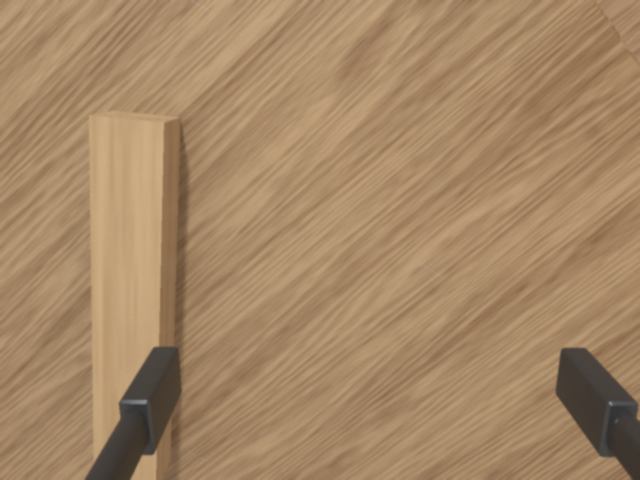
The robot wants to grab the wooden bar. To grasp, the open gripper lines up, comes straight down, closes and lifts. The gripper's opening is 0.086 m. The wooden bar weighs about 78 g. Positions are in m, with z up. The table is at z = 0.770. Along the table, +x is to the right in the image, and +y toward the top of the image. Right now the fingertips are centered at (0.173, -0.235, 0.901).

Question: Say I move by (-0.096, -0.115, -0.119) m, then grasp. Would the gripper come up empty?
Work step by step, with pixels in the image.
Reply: Open fingertips: (57, 459) and (234, 460)
Their height above the table: 0.011 m
Way in: clear.
The fingers overlap it by 0.015 m from their tips.
Width at the pads: 0.028 m
Once gripped, the pads press on it head-on.
Weight: about 78 g
Center of mass: (135, 312), 0.079 m horizontally from the middle of where it's gripped
The pads can hold that.
Answer: No.
